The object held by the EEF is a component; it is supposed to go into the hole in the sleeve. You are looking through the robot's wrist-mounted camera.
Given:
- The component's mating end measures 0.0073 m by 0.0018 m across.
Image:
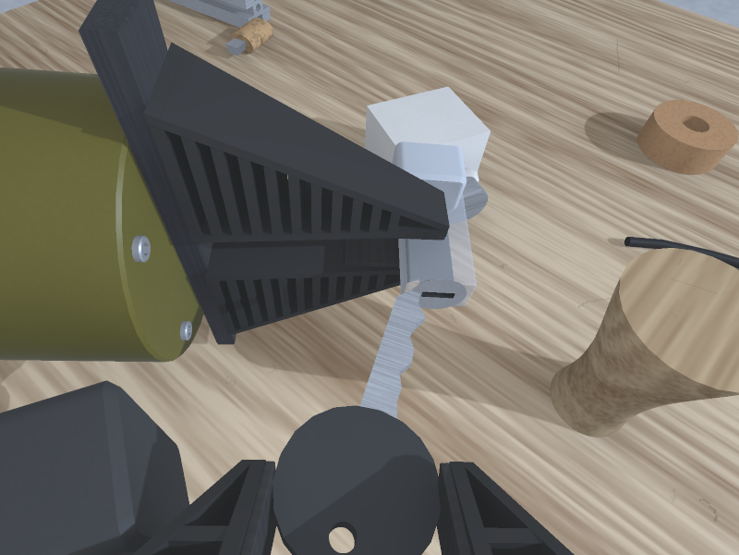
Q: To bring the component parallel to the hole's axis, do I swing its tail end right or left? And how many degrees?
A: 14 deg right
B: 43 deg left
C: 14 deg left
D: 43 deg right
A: A

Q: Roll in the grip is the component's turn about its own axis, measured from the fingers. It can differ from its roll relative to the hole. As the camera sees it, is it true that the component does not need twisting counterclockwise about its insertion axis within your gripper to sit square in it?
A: No

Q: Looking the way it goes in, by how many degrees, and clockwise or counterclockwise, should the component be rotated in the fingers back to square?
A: It should be rotated 8° counterclockwise back to square.
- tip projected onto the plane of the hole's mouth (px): [413, 285]

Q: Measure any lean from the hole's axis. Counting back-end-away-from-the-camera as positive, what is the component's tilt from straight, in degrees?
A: -16 degrees

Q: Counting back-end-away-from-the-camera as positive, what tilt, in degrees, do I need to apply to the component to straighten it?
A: 16 degrees
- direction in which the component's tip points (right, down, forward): [0.28, -0.66, 0.70]
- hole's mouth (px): [438, 294]
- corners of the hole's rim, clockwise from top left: [422, 291], [455, 293], [452, 298], [420, 296]
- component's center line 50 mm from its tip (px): [345, 528]
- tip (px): [414, 295]

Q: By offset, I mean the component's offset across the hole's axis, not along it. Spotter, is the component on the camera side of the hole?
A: Yes

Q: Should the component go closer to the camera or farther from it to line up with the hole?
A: Farther
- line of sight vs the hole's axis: 59 deg
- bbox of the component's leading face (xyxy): [408, 290, 420, 299]
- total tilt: 21 deg
